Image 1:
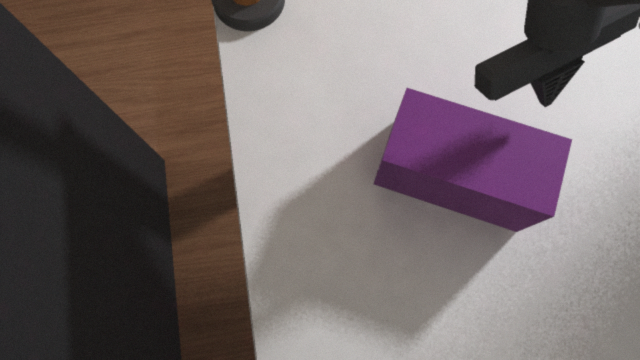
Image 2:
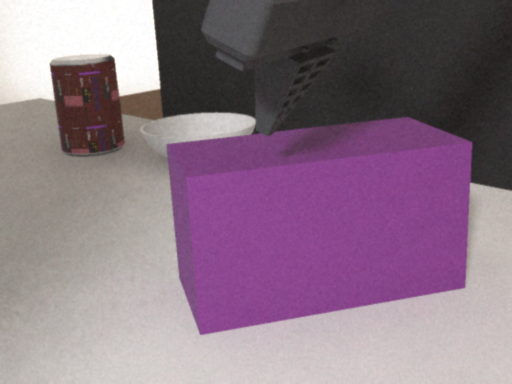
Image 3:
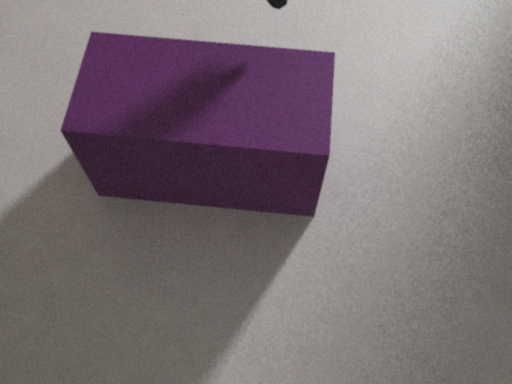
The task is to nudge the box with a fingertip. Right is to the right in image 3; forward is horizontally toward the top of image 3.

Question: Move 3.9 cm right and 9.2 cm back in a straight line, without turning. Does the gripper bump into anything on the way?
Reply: No
